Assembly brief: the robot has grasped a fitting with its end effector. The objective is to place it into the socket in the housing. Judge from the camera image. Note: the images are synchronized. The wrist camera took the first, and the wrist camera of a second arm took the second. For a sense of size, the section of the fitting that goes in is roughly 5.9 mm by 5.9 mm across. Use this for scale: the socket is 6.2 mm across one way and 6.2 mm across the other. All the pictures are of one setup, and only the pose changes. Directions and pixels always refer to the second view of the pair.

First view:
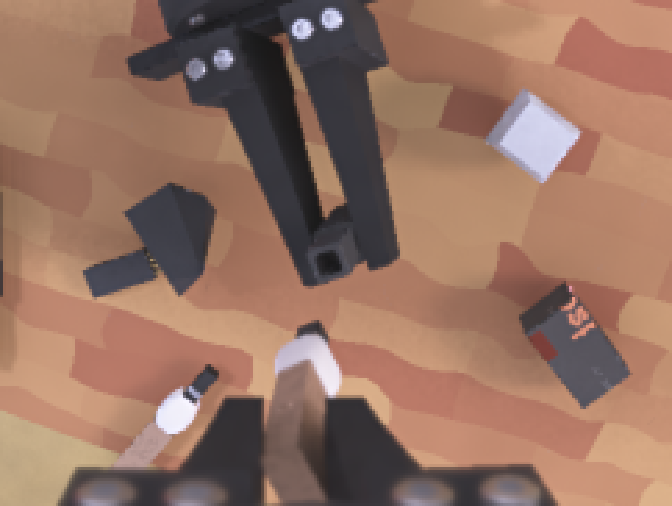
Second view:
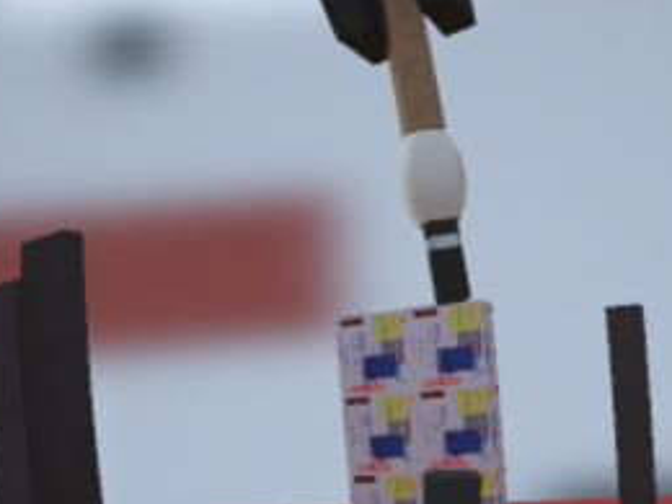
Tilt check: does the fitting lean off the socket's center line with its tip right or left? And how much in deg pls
Right, 10°

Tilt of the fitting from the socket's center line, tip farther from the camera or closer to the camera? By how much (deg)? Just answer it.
0°
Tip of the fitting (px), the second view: (453, 301)

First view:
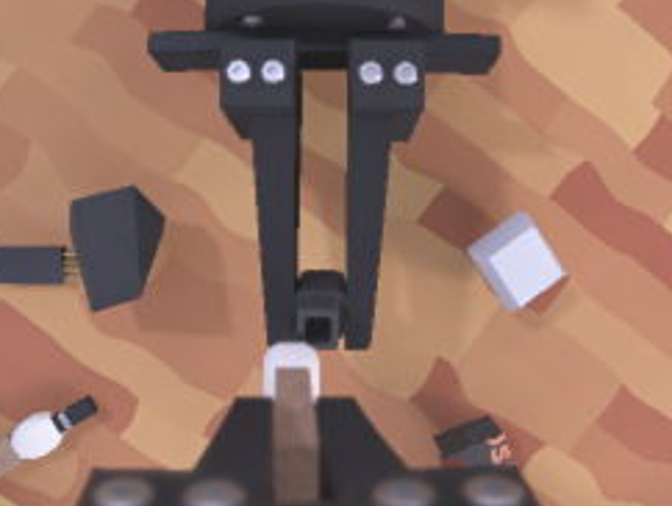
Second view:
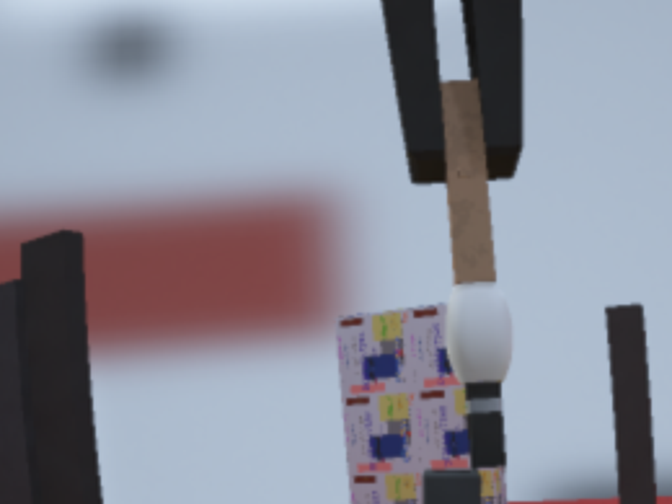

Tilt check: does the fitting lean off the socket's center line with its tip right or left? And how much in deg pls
Right, 4°

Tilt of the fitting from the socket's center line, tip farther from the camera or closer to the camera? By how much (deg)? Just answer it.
Closer, 2°
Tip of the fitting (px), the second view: (488, 467)

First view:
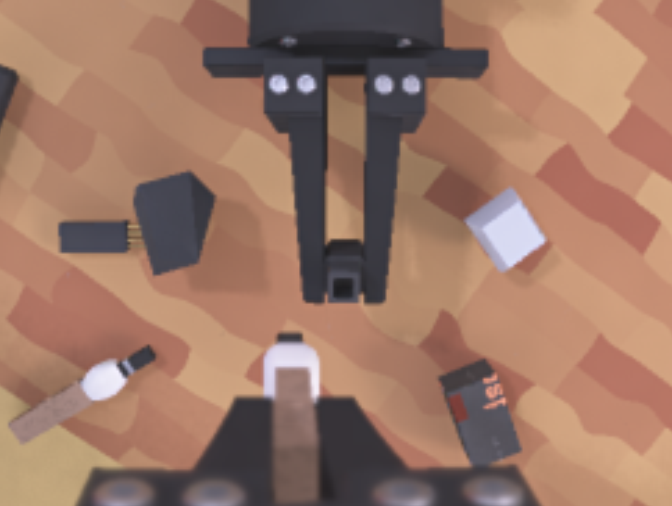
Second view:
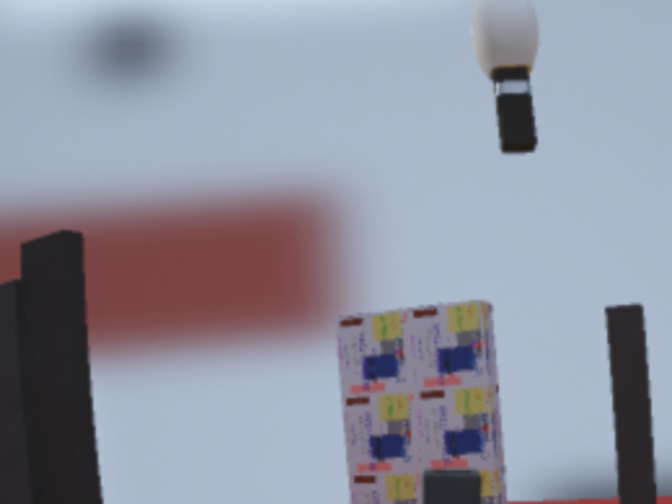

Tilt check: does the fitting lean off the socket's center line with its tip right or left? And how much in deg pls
Right, 5°

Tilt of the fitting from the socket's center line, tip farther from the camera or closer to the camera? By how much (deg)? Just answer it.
Farther, 1°
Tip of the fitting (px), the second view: (519, 148)
